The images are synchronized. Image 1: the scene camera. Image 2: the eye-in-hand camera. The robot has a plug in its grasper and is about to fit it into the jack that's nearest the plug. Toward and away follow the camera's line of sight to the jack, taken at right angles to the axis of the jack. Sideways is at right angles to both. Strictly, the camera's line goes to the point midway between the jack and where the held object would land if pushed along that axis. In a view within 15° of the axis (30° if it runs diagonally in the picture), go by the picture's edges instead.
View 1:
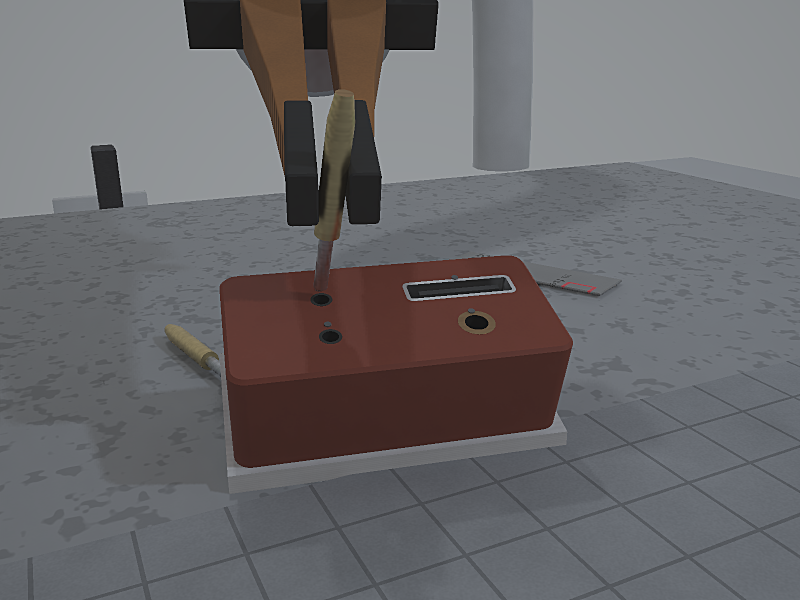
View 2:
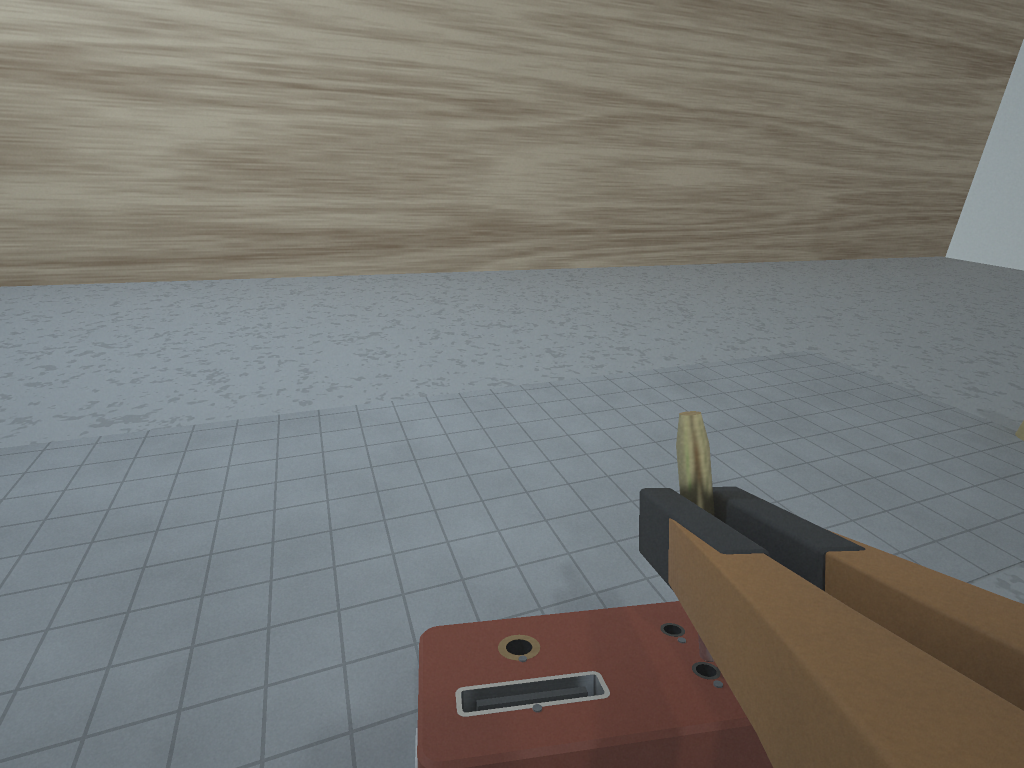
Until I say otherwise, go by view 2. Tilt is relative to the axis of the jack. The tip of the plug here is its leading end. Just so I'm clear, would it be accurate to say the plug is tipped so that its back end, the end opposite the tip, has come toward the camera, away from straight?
Yes
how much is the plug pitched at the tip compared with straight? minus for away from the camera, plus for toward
-3°
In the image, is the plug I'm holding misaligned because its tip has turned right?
Yes
